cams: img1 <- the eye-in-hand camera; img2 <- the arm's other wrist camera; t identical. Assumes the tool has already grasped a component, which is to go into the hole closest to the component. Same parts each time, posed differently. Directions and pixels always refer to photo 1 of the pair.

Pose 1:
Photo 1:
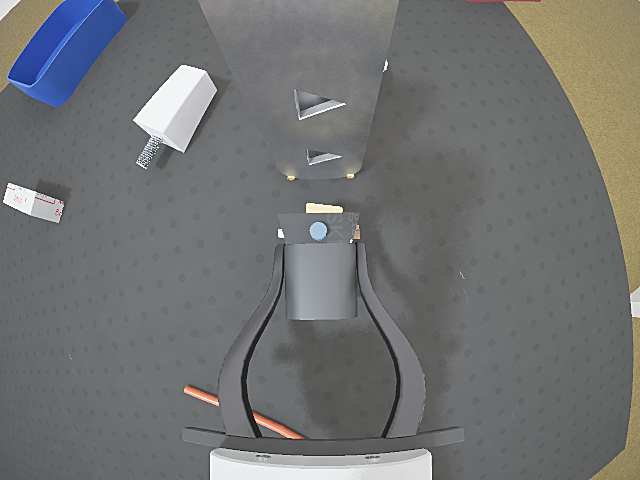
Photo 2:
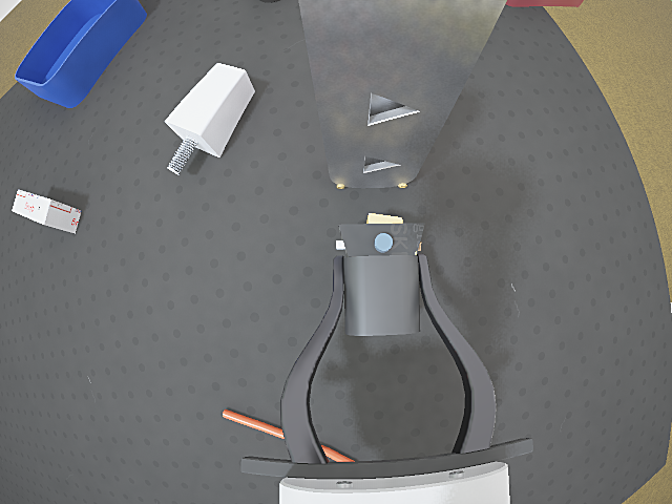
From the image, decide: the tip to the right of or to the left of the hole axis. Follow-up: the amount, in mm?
0.0 mm
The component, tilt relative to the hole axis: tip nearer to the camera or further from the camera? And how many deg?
0°
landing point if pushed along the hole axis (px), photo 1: (318,157)
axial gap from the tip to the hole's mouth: 26.9 mm

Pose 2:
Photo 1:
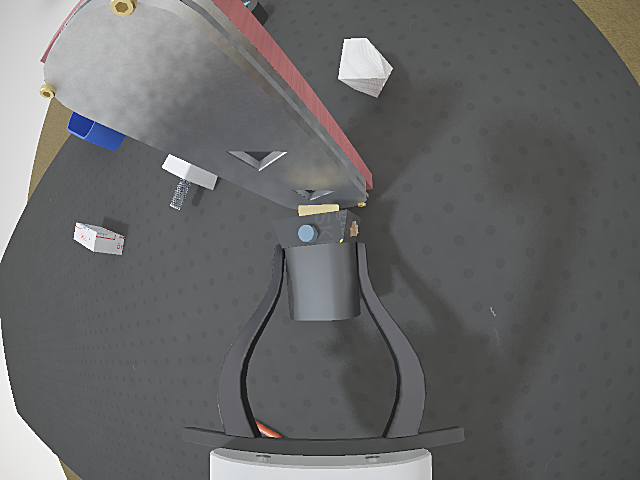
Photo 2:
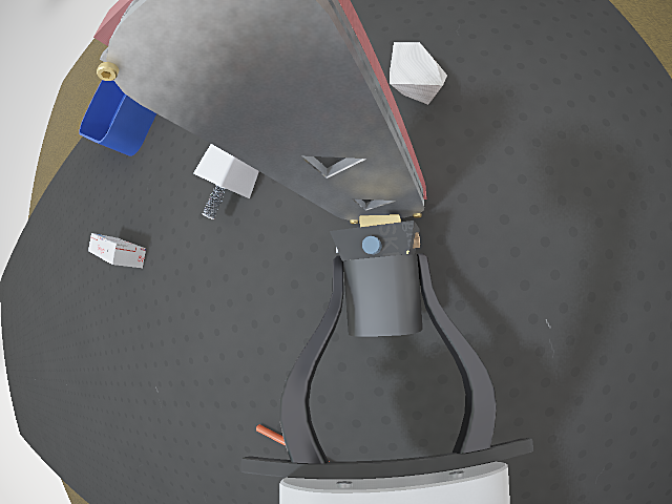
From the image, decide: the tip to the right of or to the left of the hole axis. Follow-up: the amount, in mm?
right, 2.2 mm
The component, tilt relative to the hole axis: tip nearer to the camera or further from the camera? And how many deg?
nearer, 2°
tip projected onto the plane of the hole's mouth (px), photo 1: (316,194)
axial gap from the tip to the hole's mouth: 6.5 mm

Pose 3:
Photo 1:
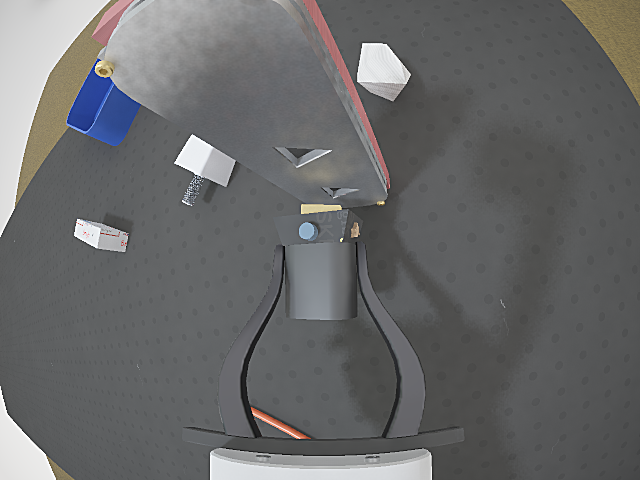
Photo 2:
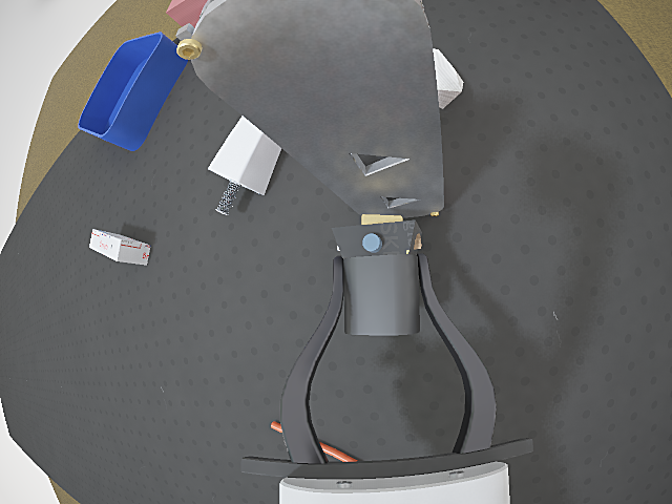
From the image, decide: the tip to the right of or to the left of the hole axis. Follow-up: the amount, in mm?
left, 9.4 mm
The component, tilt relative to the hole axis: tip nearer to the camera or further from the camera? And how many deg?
0°
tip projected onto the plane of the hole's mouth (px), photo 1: (319,190)
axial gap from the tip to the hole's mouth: 8.8 mm

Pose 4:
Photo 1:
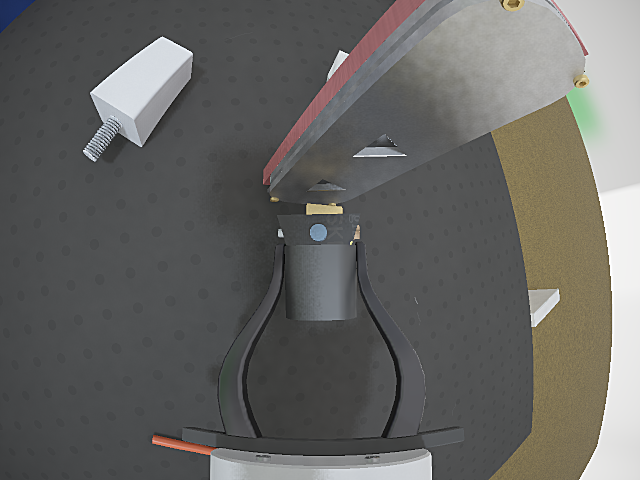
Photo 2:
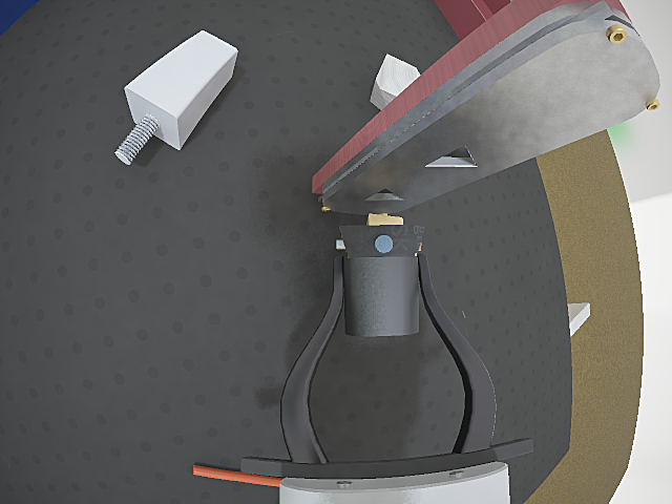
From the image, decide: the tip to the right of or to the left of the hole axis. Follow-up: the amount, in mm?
left, 2.8 mm
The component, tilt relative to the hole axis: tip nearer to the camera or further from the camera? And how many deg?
nearer, 3°
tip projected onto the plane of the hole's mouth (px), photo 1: (319,186)
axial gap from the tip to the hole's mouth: 10.3 mm

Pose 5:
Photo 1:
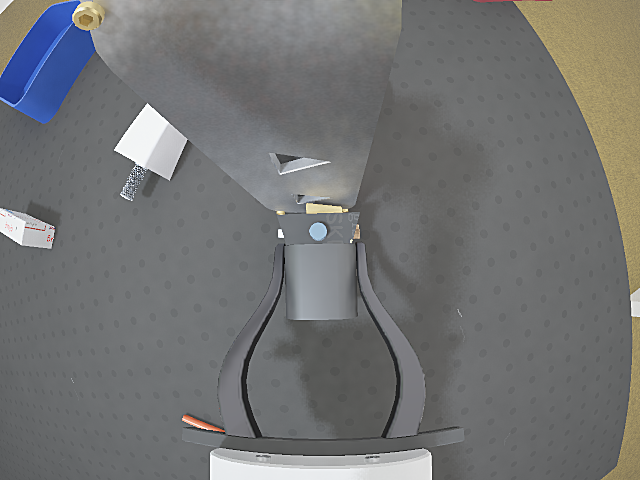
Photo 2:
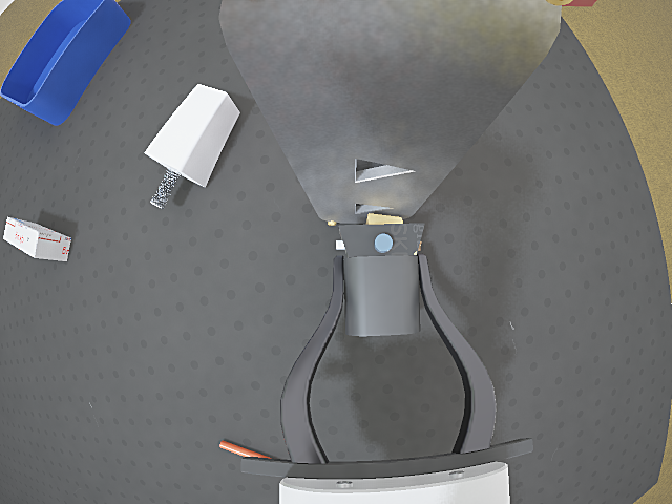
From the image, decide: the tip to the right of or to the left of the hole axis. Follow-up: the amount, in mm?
right, 5.5 mm
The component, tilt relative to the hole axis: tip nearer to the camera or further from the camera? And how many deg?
further, 2°
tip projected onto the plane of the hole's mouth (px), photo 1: (319,201)
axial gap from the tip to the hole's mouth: 2.9 mm

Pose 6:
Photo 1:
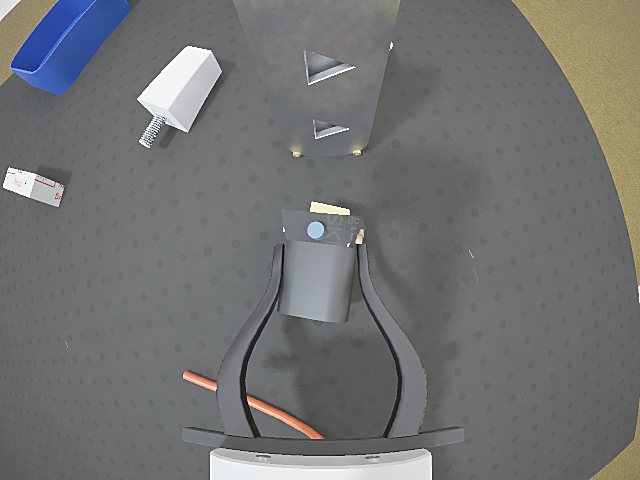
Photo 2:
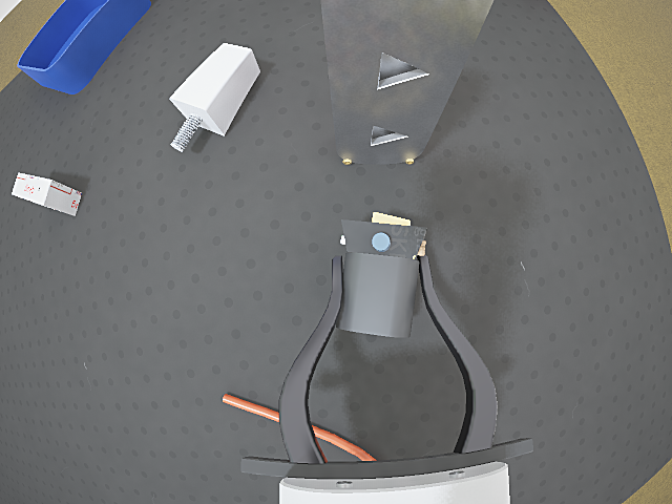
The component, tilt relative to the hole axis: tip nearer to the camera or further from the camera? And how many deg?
nearer, 1°
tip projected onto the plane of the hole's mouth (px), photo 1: (326,135)
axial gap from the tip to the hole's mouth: 39.8 mm
